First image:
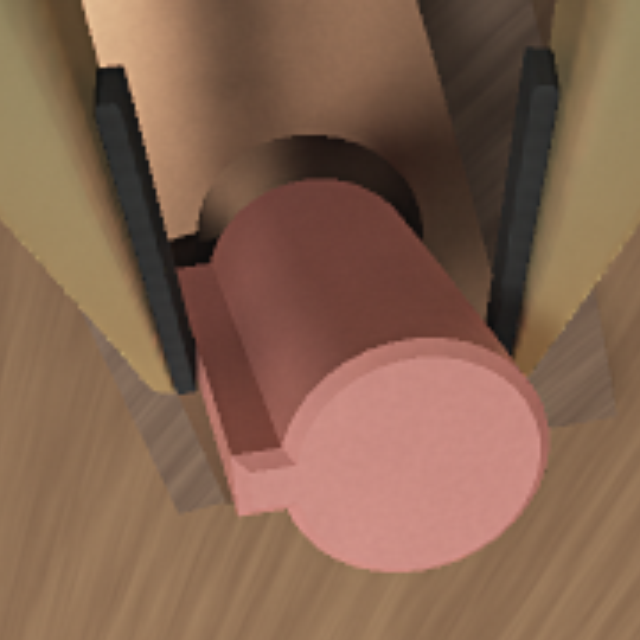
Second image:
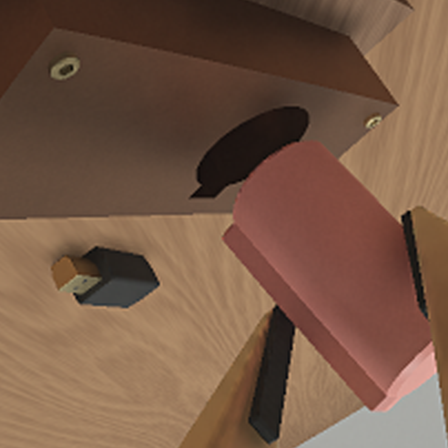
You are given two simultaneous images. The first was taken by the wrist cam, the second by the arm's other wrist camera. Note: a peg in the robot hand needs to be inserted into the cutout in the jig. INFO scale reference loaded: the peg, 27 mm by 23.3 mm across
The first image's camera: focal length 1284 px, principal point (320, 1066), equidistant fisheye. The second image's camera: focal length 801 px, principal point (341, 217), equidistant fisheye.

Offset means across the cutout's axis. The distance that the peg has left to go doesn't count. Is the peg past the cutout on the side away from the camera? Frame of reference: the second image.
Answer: Yes

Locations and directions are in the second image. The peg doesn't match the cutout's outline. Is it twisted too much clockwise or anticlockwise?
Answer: clockwise

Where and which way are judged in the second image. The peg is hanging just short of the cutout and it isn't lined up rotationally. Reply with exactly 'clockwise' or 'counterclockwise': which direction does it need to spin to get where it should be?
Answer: counterclockwise

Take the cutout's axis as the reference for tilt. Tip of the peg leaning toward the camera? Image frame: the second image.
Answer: No

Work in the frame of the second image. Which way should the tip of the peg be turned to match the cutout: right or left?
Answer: Right
